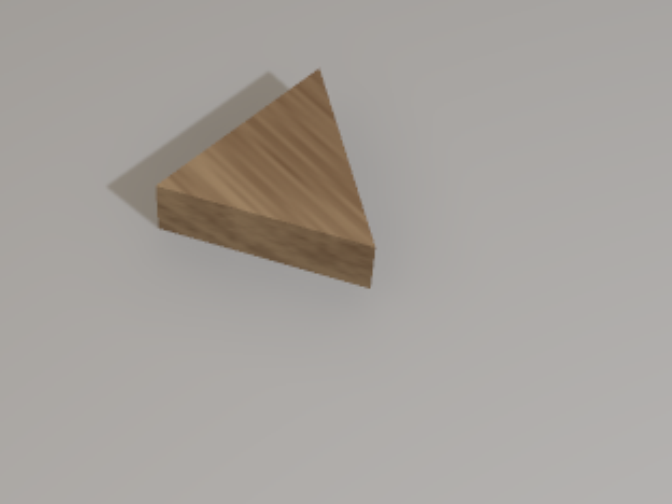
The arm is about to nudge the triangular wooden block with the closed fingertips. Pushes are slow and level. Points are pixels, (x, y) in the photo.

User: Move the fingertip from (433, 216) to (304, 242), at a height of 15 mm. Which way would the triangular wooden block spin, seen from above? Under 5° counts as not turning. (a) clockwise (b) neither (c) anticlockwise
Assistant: a
